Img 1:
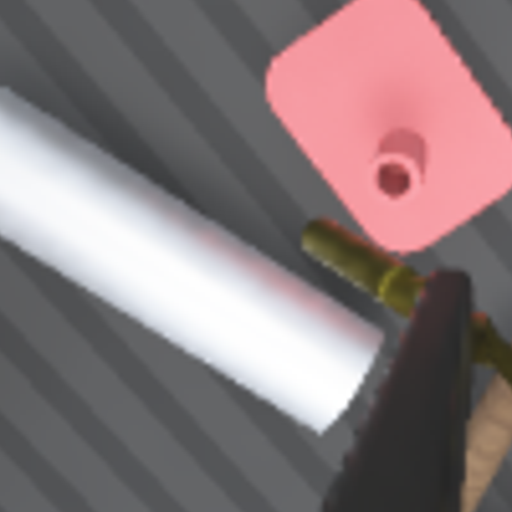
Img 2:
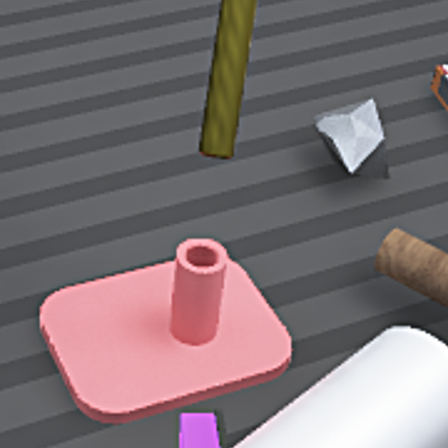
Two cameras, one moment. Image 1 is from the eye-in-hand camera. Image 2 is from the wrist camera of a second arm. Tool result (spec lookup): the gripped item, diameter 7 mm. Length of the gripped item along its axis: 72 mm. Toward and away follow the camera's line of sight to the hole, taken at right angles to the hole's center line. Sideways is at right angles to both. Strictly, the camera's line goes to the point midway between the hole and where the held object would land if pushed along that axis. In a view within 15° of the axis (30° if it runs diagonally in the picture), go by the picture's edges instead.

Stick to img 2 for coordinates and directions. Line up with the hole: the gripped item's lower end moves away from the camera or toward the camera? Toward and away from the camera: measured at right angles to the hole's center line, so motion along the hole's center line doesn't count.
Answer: Away
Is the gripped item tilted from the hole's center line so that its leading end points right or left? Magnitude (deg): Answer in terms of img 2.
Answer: Left, 2°
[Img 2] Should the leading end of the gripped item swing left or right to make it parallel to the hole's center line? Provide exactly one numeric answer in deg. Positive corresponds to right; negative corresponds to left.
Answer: 2
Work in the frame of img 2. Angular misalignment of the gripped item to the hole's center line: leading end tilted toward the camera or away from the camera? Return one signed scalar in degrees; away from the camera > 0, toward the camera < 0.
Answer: -32
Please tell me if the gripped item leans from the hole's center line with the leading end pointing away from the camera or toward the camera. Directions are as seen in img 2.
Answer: Toward
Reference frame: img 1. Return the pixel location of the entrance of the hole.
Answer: (392,180)
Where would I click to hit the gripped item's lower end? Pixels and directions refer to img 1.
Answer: (319,235)
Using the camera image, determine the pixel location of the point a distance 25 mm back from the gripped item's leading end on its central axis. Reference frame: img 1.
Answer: (381,275)
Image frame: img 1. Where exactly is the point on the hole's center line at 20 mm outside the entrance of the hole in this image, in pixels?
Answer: (382,207)
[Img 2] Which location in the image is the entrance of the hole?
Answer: (202,255)
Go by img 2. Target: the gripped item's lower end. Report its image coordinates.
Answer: (215,156)
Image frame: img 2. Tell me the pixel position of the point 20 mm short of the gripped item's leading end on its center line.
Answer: (231,55)
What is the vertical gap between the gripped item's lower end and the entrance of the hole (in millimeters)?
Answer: 35 mm
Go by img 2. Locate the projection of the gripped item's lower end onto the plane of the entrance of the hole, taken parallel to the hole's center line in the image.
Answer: (199,285)
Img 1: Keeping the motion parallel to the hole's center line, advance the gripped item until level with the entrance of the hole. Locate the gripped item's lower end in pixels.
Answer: (346,184)
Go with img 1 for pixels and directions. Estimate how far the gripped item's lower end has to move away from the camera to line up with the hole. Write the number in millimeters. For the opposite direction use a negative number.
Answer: -5
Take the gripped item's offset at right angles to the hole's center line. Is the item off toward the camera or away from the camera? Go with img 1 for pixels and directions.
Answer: away from the camera
